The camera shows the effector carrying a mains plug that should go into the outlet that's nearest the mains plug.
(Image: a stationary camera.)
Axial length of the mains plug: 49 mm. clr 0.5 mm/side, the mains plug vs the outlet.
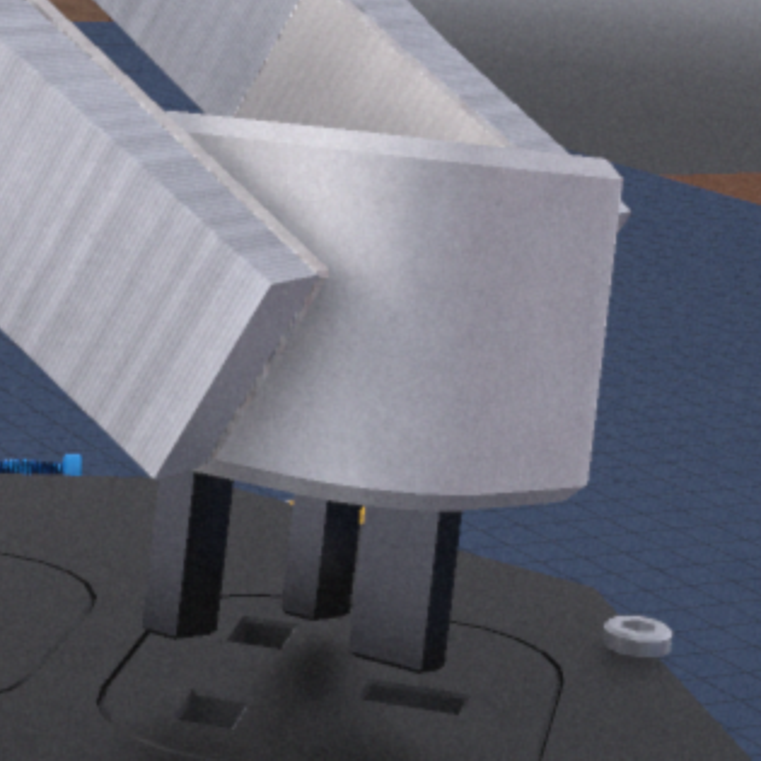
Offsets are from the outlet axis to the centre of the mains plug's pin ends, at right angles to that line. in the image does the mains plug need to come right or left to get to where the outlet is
right

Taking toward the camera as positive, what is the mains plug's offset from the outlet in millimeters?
1.1 mm

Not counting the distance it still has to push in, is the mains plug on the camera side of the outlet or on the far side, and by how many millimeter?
On the camera side, 1.1 mm.

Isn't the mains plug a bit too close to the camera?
Yes

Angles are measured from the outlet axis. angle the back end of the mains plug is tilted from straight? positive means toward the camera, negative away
-9°

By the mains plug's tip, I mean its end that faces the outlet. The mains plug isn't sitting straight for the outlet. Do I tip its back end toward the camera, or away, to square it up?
Toward

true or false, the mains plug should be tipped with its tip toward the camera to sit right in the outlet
false

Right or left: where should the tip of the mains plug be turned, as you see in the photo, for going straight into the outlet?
right

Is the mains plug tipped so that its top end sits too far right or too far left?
right

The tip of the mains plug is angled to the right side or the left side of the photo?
It is angled to the left side.
